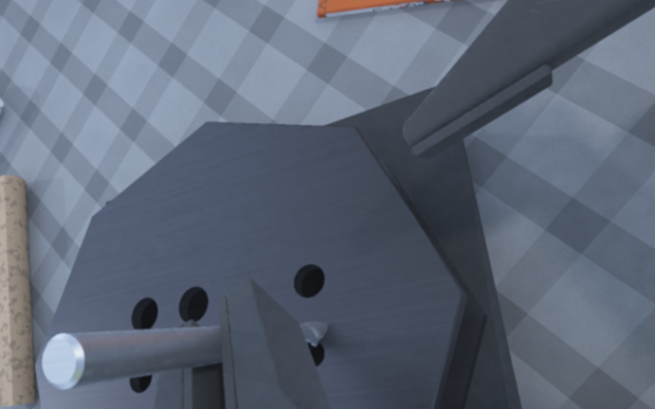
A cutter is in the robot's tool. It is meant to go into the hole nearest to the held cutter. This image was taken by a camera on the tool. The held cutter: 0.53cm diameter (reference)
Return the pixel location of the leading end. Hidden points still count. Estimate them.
(319, 333)

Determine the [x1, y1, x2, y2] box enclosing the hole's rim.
[301, 341, 324, 367]

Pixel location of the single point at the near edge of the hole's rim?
(324, 358)

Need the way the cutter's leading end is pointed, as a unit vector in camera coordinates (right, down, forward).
[0.41, 0.11, 0.91]

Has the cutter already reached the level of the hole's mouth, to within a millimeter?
Yes

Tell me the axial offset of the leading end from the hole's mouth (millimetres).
0.5

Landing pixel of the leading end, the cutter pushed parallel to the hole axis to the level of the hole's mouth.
(319, 333)

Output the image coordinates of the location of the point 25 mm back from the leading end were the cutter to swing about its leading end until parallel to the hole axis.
(258, 308)

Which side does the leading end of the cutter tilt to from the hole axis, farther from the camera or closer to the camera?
Farther

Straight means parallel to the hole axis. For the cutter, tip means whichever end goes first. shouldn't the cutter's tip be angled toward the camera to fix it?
yes

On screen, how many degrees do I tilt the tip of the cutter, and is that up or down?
9°, down

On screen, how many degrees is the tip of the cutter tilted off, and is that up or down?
9°, up
